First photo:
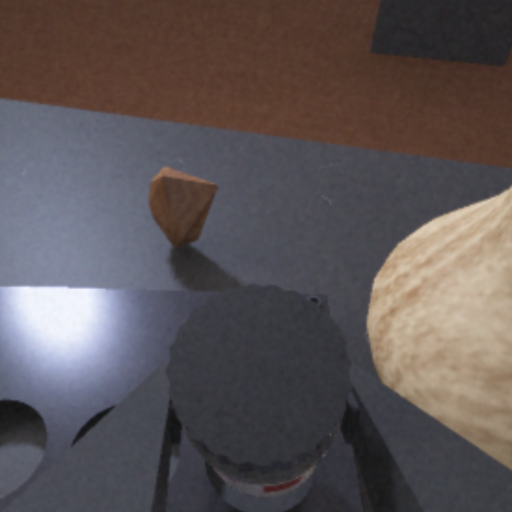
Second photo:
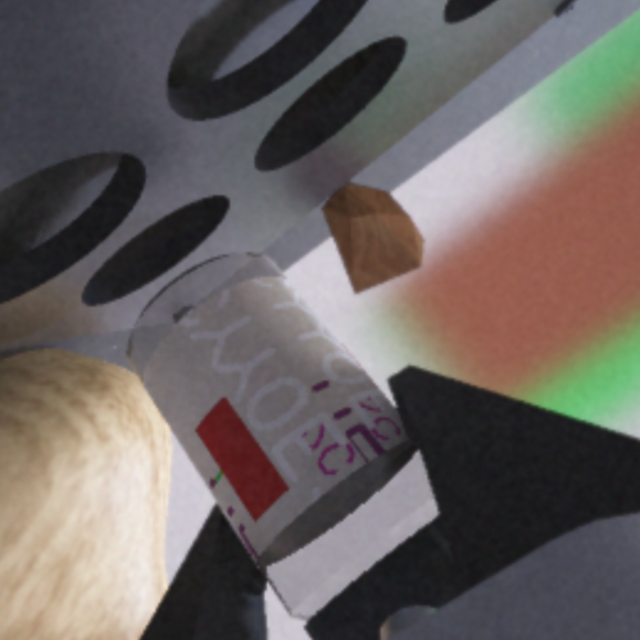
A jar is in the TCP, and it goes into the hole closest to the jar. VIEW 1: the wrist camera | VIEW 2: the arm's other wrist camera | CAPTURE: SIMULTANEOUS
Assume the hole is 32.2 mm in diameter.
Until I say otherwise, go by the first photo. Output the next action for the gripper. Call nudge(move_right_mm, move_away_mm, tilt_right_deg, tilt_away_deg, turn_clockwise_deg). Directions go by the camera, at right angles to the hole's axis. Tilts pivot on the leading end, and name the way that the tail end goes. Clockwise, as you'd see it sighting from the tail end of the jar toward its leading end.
nudge(0.0, 0.1, 2, 19, 0)
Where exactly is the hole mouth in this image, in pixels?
[259, 456]
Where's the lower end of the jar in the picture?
[263, 435]
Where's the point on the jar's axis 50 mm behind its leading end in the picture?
[259, 388]
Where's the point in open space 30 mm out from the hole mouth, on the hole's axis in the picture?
[267, 401]
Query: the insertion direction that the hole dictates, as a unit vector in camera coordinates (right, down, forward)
[0.00, 0.72, 0.69]
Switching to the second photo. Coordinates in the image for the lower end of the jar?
[199, 309]
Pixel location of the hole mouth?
[158, 252]
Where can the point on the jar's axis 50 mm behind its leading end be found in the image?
[377, 551]
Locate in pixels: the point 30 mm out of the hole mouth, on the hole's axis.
[256, 386]
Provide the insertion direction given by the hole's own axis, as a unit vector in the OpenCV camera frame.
[-0.59, -0.80, 0.11]
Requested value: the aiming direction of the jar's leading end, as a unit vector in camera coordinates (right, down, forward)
[-0.56, -0.70, 0.43]
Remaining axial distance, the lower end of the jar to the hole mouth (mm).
12.9 mm
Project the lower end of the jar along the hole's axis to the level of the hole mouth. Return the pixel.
[158, 252]
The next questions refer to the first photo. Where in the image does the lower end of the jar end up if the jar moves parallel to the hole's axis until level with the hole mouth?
[260, 457]
